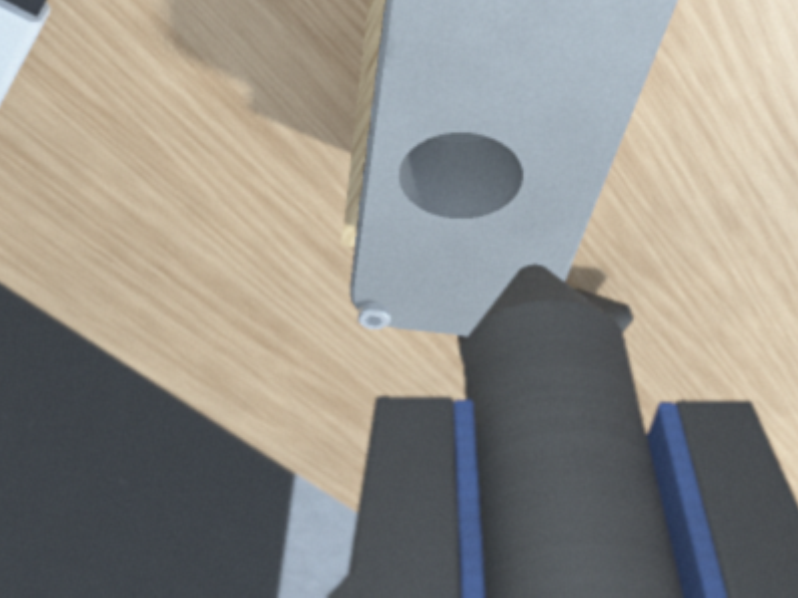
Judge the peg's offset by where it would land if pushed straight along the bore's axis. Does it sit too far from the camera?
No.

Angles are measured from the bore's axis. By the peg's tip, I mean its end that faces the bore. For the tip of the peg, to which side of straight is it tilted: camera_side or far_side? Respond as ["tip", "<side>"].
["tip", "far_side"]

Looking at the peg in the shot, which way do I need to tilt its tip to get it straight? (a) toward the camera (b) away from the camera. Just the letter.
a

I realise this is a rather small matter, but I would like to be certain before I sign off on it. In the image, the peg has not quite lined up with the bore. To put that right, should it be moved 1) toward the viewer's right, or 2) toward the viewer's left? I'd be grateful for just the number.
2

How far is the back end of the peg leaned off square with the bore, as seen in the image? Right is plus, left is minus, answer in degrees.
2°

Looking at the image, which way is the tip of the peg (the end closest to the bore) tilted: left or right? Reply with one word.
left

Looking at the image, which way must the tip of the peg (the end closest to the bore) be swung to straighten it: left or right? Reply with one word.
right
